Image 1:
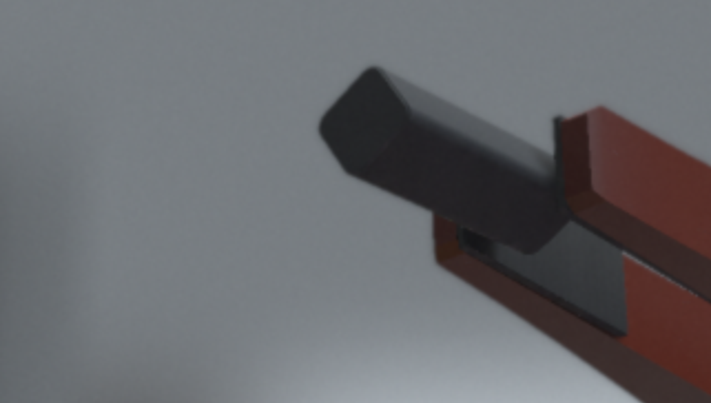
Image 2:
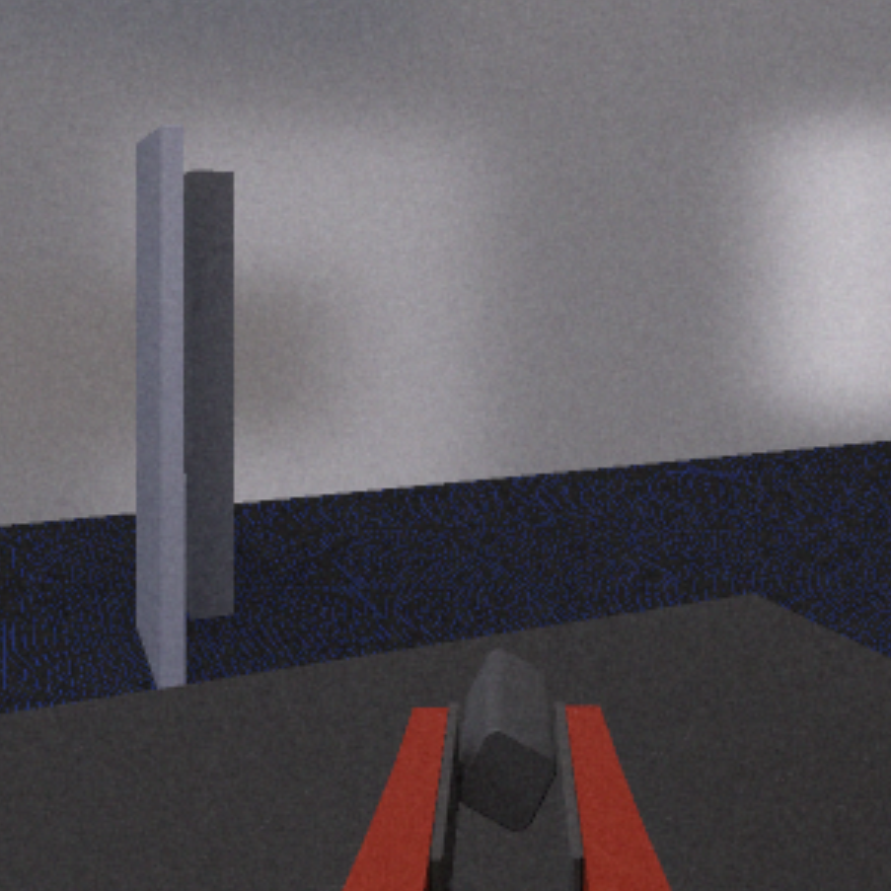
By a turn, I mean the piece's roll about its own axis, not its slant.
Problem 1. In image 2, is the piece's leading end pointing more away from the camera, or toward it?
Away
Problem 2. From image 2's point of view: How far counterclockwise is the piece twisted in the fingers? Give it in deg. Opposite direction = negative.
-28
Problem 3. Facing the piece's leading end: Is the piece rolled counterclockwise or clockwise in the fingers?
Counterclockwise
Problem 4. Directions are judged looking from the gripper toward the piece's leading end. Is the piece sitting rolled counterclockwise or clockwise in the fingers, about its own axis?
Clockwise
